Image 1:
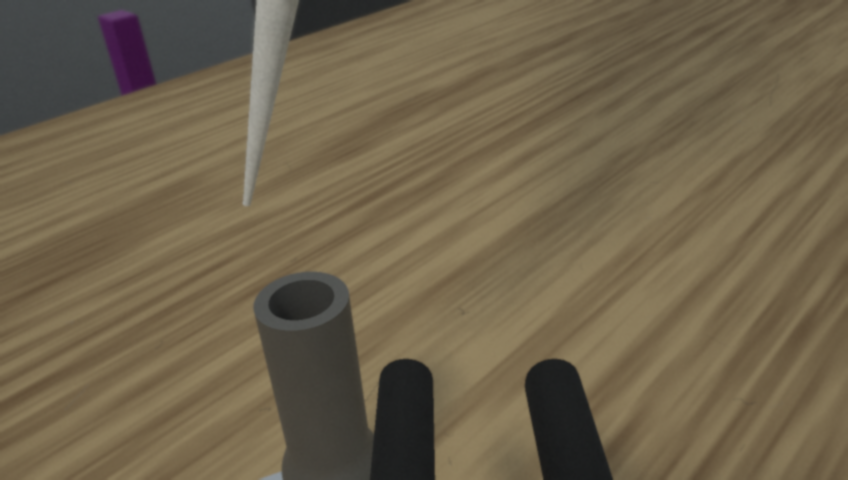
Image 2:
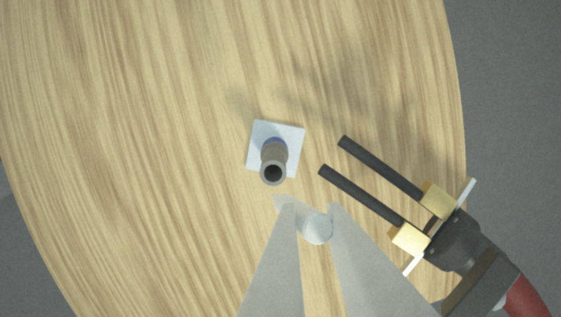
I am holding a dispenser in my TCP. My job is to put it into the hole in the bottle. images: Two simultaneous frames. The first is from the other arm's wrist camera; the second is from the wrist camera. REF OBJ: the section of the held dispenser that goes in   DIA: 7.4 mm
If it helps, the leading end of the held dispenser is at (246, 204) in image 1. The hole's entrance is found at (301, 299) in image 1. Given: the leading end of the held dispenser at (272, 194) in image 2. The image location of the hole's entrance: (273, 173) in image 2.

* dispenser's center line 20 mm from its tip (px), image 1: (260, 115)
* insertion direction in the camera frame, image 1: [0.06, 0.84, 0.54]
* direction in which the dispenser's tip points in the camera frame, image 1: [-0.26, 0.81, 0.53]
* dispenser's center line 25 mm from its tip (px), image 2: (278, 199)
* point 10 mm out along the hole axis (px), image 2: (272, 177)
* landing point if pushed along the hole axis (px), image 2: (273, 182)
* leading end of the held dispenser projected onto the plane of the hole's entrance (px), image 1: (271, 312)
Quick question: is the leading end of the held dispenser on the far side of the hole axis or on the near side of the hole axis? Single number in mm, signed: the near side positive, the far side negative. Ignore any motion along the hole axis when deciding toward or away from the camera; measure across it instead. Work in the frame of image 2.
-7.6
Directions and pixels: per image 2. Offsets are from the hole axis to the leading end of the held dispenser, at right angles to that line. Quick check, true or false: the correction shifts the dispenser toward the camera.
True
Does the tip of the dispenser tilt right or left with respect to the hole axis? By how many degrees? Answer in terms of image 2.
9° left
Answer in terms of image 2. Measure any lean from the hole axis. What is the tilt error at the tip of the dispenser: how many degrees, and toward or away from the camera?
16° away from the camera
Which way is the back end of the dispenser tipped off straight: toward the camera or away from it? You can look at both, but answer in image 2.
The back end is tipped toward the camera.
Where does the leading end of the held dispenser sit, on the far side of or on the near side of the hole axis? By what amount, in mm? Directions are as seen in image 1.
2.3 mm to the near side
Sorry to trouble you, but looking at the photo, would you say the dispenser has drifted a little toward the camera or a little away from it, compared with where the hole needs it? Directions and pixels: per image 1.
toward
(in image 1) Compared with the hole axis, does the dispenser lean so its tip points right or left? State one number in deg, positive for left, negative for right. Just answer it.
17
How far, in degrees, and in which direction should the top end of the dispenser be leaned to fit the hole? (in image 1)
17° to the left
